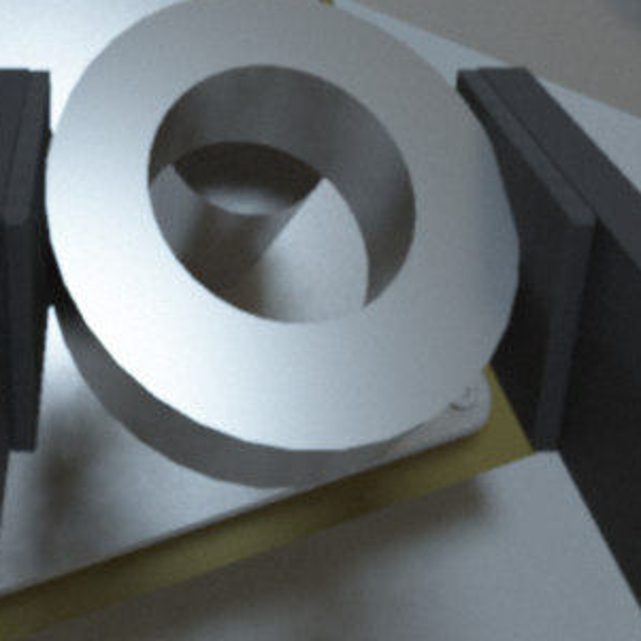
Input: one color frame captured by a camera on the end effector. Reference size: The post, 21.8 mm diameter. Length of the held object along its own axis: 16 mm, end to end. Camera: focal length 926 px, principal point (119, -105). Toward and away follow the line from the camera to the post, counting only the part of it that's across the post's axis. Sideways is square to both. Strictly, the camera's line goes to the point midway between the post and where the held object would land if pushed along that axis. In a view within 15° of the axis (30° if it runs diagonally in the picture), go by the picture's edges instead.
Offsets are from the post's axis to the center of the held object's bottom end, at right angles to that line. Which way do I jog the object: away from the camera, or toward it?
away
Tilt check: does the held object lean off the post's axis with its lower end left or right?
right
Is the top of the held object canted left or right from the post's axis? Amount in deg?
left, 4°
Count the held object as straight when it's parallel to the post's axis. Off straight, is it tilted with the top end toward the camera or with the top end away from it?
Top away
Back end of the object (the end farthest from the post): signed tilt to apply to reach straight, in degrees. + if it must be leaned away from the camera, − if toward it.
-6°
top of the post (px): (247, 124)
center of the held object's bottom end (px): (249, 249)
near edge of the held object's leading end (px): (141, 443)
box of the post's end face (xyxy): [159, 43, 335, 213]
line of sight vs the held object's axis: 23°
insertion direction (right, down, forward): [-0.06, 0.56, 0.83]
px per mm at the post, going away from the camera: 7.6
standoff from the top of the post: 10.9 mm
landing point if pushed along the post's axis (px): (232, 273)
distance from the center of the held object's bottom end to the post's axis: 17.6 mm
